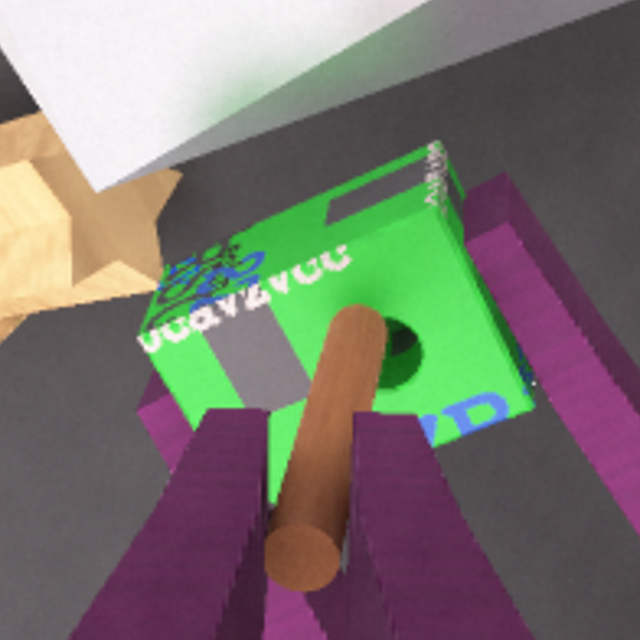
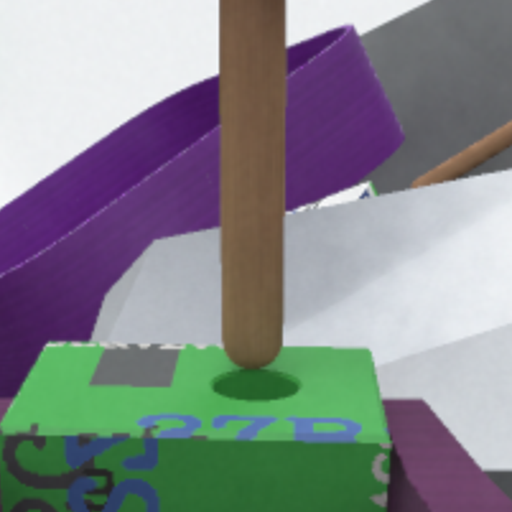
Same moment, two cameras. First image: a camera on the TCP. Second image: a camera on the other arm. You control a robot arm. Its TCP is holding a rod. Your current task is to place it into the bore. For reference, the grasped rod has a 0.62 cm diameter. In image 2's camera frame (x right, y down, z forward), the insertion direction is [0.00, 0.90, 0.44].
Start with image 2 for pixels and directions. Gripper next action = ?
Swing the rod's tail end 3.8° closer to the camera, pivoting on its tip. Move the rod 4 mm closer to the camera. Then push it straight in.
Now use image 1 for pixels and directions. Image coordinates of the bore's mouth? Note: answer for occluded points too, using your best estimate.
[382, 355]
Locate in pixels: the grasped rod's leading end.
[360, 323]
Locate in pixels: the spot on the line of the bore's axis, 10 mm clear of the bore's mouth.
[378, 400]
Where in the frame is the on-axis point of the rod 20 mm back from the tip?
[339, 405]
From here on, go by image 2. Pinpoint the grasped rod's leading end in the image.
[252, 368]
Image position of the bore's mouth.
[255, 384]
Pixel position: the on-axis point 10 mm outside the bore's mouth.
[257, 284]
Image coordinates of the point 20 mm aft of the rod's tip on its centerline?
[252, 163]
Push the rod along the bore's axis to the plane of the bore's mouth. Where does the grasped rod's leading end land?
[252, 369]
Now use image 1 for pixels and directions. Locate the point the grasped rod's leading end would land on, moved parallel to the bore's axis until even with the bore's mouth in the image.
[360, 322]
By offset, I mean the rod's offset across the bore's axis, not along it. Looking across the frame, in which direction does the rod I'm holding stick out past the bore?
To the left.
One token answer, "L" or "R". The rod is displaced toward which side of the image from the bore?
L
